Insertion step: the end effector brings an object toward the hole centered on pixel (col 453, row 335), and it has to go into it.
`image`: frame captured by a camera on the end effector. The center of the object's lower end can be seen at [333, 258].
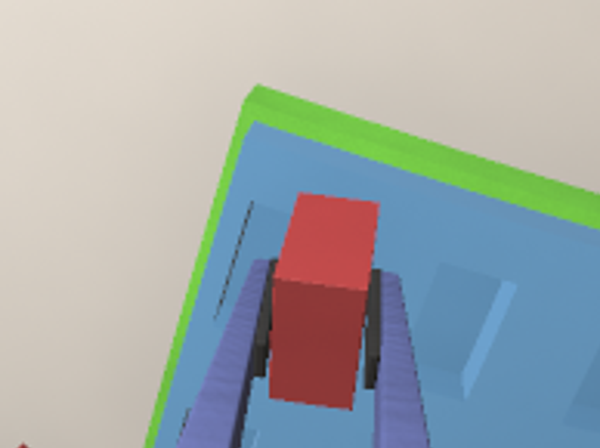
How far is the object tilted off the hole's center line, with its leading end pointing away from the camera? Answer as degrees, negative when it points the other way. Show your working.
If it were straight, the object would be seen about 24° from end-on
It's seen about 37° from end-on
Its back end leans 37 - 24 = 13° farther from the camera, so its leading end points closer to the camera
Final answer: -13
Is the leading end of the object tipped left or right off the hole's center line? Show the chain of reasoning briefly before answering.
Leading end at [333, 258]
20 mm back along its center line: [320, 320]
If it were straight, that would be at [326, 300]
The difference has a component of 6.9 px left
At about 5.38 px/mm, that's 6.9 / 5.38 = 1.3 mm
Its back end leans asin(1.3 / 20) = 4° that way, so its leading end points right
Final answer: Right
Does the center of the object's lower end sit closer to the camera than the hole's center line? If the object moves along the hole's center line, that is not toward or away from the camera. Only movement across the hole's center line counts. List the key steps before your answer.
Leading end at [333, 258], hole at [453, 335]
Gap along the axis ≈ 8.7 mm
Pushed straight in, it lands at [336, 242]
Its miss has a component of 94.6 px closer to the camera
Scale that way ≈ 4.03 px/mm
Offset = 94.6 / 4.03 = 23.5 mm
Final answer: Yes
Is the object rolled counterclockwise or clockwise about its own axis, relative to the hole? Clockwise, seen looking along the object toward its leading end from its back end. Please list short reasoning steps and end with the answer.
Across its leading end, its midline runs from [294, 252] to [372, 263]
Matched to the hole, that would run from [296, 246] to [370, 269]
So it's rolled about 12° counterclockwise
Final answer: Counterclockwise
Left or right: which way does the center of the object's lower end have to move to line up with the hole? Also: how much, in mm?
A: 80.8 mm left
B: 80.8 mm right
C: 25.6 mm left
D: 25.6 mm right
D
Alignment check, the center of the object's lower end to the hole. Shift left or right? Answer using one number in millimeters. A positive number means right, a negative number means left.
+25.6
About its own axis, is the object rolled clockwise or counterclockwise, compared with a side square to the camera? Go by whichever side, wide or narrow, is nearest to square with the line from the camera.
Counterclockwise
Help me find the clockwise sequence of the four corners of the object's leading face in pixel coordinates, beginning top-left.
[298, 191], [380, 202], [365, 318], [291, 308]
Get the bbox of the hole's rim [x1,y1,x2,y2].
[391, 261, 518, 401]
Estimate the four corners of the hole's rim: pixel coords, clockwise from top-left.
[440, 261], [518, 284], [465, 401], [391, 381]
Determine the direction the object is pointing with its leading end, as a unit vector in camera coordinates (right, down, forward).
[0.10, -0.36, 0.93]
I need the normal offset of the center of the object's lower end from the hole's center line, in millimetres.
34.8 mm
